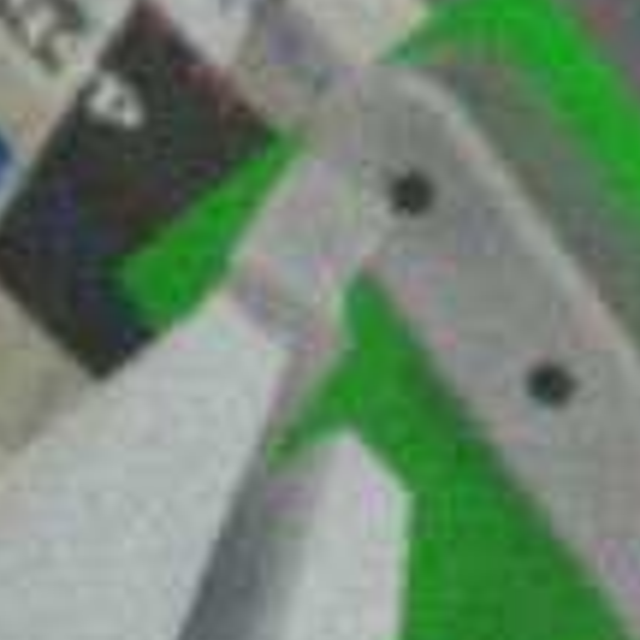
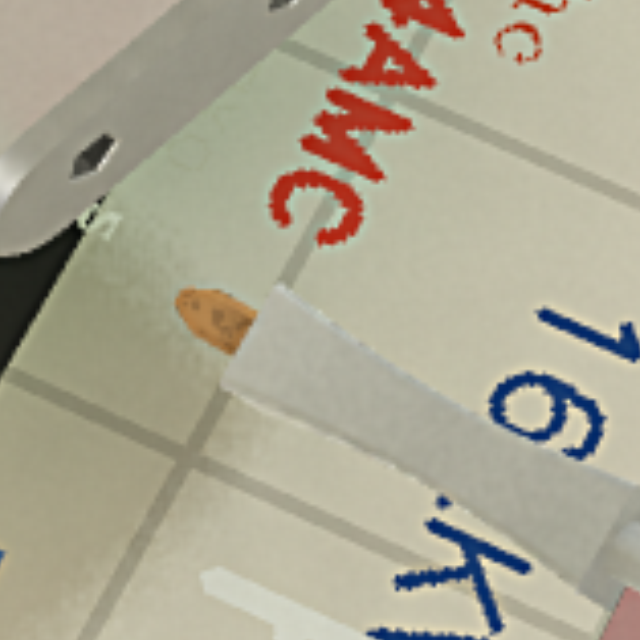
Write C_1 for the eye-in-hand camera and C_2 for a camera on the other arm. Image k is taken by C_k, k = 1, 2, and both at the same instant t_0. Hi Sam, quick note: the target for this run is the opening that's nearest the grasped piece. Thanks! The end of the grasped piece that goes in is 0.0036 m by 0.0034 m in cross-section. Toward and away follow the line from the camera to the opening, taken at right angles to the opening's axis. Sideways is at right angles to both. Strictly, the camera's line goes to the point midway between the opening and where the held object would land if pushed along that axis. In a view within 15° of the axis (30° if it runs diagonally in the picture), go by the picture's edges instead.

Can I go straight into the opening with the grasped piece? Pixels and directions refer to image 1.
No. Tilt the grasped piece's rear end 10° toward the top of the picture and 10° to the far side, pivoting on its tip. Twist it 17° clockwise, as seen from its rear end. Move the grasped piece 1.9 mm toward the bottom of the picture and 2.5 mm to the near side. Then slide it straight in.
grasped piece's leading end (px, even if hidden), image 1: (323,210)
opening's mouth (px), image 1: (410,195)
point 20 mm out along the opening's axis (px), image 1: (321,240)
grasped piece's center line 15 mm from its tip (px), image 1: (297,265)
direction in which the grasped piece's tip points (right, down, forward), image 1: [-0.05, -0.41, 0.91]
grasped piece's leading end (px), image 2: (181,298)
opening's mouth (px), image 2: (93,157)
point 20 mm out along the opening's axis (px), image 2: (293,349)
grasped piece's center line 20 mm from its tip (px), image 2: (419,433)
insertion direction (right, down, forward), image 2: [-0.71, -0.67, 0.21]
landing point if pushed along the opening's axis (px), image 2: (72,192)
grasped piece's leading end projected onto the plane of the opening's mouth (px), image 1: (372,187)

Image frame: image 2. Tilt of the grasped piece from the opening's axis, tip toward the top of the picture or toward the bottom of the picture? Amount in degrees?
13° down

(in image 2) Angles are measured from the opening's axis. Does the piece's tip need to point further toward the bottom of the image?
No
